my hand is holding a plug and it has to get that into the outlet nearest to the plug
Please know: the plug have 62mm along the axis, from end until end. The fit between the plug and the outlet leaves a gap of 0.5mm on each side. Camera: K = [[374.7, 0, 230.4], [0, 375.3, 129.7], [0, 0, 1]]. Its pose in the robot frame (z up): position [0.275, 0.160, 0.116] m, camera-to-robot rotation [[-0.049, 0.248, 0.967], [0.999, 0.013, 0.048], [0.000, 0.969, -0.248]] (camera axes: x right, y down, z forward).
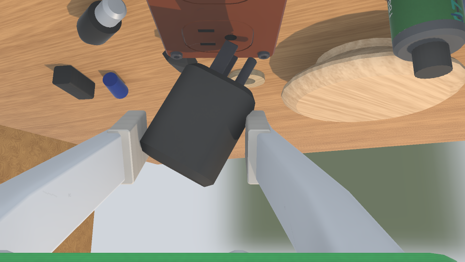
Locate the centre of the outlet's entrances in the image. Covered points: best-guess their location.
[218, 37]
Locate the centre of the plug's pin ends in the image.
[241, 53]
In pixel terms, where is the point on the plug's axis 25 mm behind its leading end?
[216, 98]
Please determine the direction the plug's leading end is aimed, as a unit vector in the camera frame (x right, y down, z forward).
[0.48, -0.85, 0.19]
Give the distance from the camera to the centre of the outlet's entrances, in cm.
18.0 cm
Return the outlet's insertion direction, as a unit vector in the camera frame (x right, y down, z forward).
[0.00, -0.97, 0.25]
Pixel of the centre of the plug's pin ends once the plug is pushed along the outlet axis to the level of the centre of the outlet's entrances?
[241, 41]
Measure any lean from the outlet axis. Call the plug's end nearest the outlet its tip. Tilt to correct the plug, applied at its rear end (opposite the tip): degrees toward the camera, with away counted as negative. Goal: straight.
2°
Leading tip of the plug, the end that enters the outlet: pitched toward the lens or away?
Toward the lens
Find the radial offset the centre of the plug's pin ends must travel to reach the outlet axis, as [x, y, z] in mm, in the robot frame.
[-3.7, -11.4, 0.0]
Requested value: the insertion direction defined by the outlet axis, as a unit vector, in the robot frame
[0.00, 0.00, -1.00]
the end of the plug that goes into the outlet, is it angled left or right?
right
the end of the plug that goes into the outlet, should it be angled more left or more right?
left
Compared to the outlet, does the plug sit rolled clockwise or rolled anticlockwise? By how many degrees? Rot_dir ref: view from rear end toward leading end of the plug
0°
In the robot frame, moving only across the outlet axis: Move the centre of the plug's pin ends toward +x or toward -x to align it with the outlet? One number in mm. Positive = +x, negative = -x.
-3.7
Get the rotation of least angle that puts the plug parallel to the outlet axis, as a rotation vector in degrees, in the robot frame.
[-29, -3, 0]
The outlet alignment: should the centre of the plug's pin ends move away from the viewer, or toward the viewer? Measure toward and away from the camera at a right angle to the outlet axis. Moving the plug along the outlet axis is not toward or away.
Toward
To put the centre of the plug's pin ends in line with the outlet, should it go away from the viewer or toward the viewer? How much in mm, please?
4.2 mm toward
